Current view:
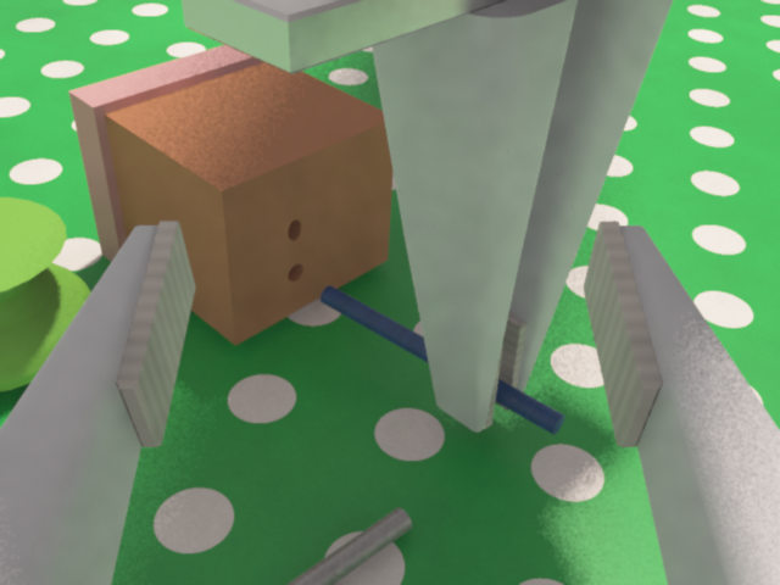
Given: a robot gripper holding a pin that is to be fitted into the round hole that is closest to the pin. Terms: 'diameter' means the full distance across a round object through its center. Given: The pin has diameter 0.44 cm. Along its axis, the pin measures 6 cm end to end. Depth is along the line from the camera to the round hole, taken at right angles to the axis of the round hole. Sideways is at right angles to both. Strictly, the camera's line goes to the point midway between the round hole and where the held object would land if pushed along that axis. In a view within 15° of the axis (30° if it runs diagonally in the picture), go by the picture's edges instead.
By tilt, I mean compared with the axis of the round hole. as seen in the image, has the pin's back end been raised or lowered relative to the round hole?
it's been raised.
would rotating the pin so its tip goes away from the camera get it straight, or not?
yes
